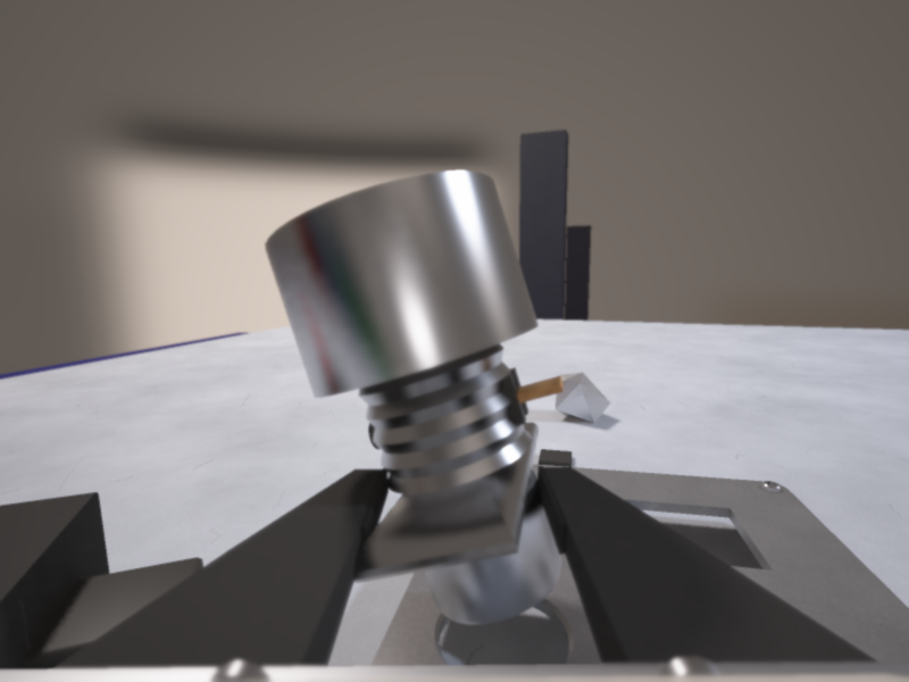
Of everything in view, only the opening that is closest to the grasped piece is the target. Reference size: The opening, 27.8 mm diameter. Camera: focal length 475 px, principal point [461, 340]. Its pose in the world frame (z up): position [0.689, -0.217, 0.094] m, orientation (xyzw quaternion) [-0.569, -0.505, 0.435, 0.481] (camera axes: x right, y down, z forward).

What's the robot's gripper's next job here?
Tilt the grasped piece's top 17° right and 5° toward the camera, pivoting on its tip. Move the grasped piece 1.0 mm right and 1.8 mm away from the camera. Then guide it straight in.
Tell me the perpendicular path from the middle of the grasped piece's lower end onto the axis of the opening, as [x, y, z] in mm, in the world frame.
[-1.6, 1.3, 0.0]
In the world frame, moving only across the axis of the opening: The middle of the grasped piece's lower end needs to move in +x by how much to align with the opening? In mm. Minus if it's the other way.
-1.6
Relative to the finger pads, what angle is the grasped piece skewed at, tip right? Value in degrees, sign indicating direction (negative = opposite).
17
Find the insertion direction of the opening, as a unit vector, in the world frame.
[0.00, 0.00, -1.00]
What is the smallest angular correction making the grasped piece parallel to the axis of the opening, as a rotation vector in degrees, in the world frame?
[-16, 8, 0]
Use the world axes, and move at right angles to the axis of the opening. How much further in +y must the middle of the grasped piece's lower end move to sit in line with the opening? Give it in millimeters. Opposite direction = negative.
1.3
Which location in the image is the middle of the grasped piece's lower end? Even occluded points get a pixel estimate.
[498, 580]
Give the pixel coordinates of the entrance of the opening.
[503, 631]
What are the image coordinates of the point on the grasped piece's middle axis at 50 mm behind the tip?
[425, 349]
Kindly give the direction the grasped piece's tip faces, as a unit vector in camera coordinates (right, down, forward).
[0.30, 0.95, 0.04]
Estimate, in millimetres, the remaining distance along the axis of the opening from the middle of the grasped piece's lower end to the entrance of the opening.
13.3 mm
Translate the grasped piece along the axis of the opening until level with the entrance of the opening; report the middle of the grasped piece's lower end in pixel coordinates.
[498, 637]
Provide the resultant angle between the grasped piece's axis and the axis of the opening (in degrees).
18°
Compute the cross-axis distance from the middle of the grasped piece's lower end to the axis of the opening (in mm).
2.0 mm
